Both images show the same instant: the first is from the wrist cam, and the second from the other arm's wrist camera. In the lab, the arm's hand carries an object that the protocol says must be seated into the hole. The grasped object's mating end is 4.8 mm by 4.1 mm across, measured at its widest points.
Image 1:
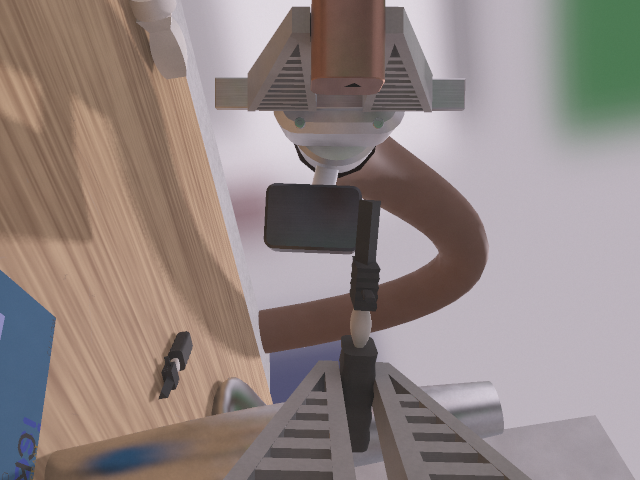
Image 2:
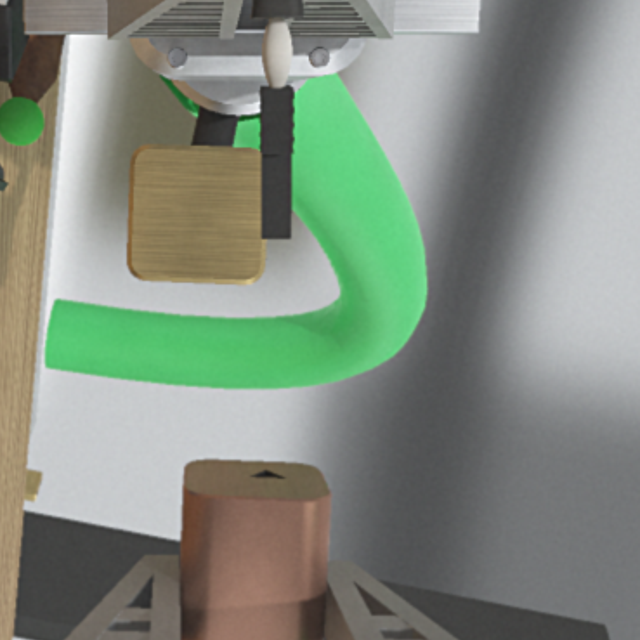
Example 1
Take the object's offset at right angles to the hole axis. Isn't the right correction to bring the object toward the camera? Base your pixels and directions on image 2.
Yes
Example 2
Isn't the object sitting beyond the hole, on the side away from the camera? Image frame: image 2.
Yes
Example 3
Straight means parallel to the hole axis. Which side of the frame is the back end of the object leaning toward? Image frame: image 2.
Left
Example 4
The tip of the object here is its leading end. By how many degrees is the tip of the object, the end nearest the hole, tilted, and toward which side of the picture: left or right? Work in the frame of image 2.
2° to the right
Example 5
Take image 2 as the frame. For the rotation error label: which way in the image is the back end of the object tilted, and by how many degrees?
Left, 2°
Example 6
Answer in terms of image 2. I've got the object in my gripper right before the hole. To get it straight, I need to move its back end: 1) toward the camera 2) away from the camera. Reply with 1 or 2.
2
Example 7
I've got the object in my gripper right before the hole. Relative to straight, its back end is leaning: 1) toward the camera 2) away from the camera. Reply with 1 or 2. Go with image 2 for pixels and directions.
1
